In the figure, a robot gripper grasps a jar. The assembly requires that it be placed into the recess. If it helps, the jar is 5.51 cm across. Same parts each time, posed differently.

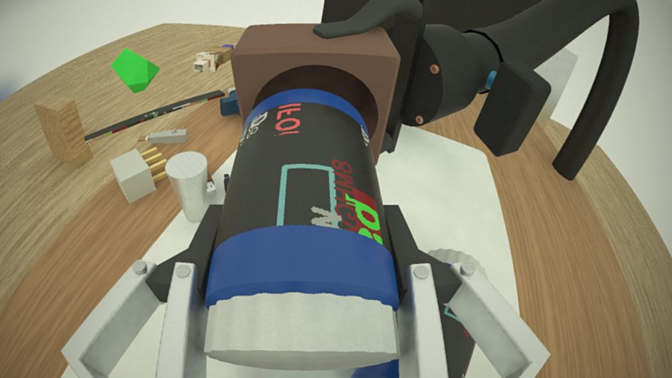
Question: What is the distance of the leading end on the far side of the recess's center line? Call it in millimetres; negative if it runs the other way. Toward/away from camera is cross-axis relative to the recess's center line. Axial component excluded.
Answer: 3.5
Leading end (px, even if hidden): (305, 140)

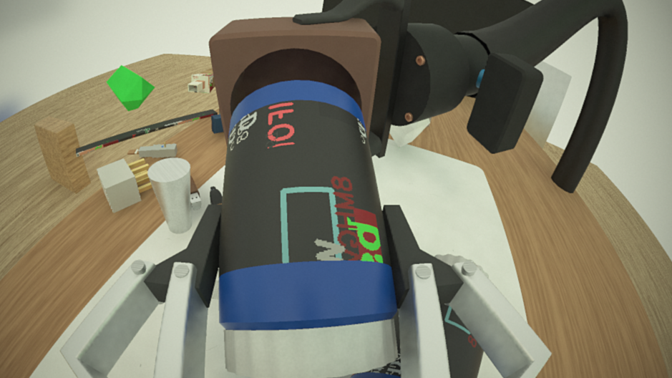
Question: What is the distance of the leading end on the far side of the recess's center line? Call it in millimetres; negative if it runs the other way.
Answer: 2.2
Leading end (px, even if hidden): (296, 126)

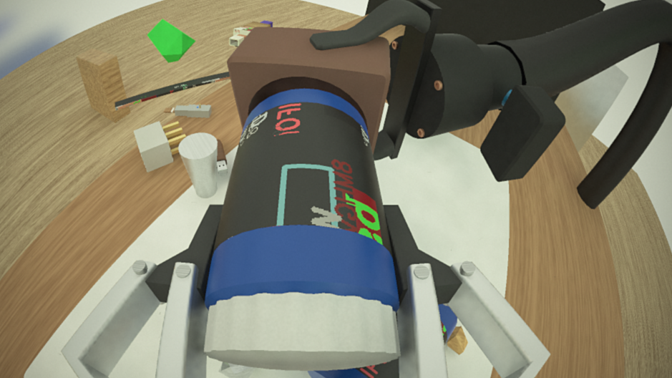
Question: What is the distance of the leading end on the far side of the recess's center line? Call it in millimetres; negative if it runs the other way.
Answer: -3.3
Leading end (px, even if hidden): (305, 140)

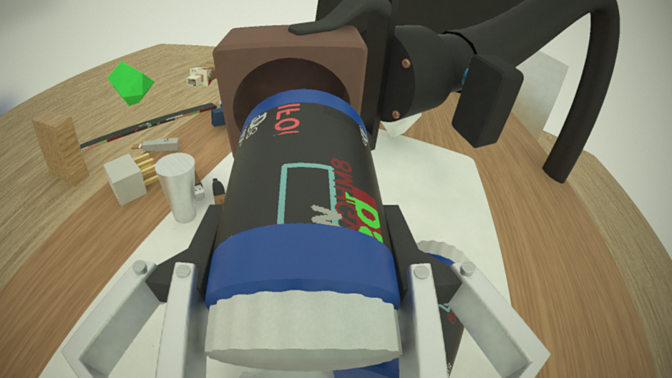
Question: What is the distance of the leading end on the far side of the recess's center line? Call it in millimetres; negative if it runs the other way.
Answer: 2.7
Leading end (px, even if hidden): (304, 141)

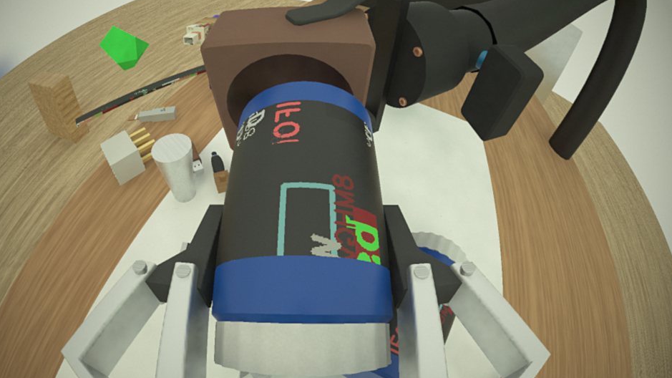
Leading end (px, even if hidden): (305, 129)

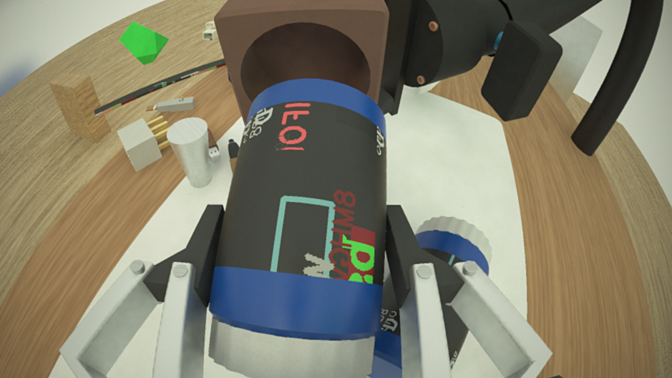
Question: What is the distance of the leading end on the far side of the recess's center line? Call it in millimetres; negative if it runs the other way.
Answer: 4.8
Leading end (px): (317, 122)
